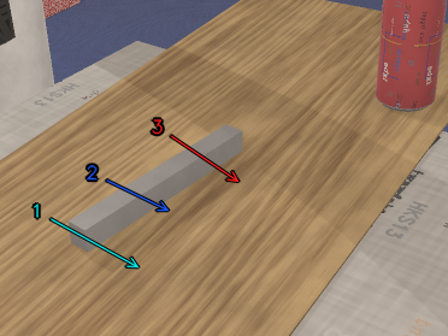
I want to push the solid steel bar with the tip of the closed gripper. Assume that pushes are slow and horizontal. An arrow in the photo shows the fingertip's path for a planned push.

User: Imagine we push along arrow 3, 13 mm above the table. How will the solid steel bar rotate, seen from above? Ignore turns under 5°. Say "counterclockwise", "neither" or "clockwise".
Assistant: clockwise
